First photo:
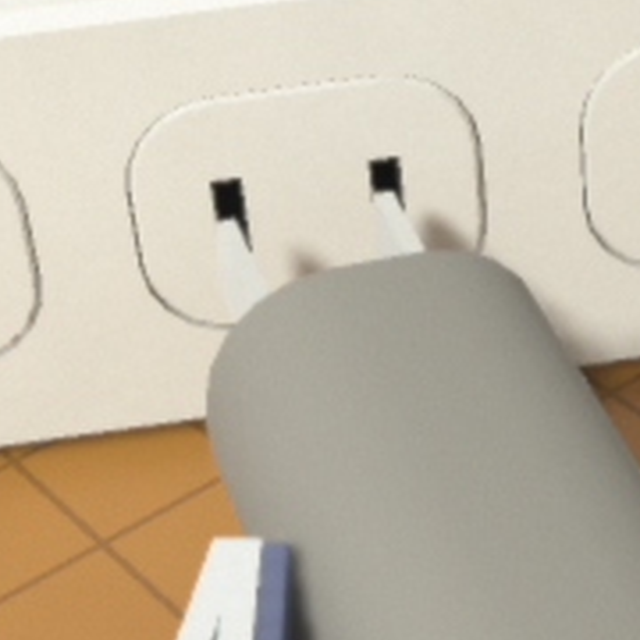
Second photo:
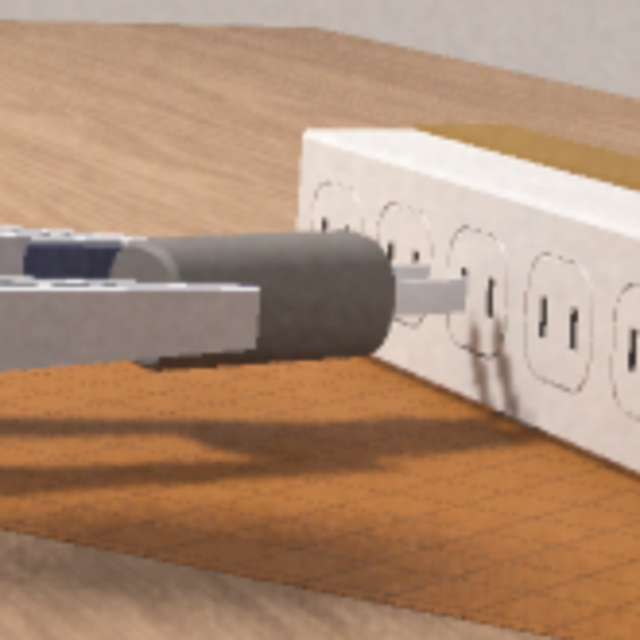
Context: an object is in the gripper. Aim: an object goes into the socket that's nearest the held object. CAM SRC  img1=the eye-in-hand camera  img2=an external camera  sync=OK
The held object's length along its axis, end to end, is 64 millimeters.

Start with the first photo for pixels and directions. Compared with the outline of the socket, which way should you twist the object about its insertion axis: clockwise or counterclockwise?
Twist it counterclockwise.
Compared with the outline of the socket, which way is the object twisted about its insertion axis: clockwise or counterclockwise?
It's twisted clockwise.
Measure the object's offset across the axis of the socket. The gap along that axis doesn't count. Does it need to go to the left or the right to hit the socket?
right
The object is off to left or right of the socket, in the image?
Left
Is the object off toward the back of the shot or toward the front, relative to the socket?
Toward the front
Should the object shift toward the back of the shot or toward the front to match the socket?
Toward the back
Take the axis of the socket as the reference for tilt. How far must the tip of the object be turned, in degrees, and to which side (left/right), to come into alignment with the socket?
11 degrees, right
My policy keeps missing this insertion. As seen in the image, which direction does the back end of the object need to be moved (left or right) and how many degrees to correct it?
Left, 11 degrees
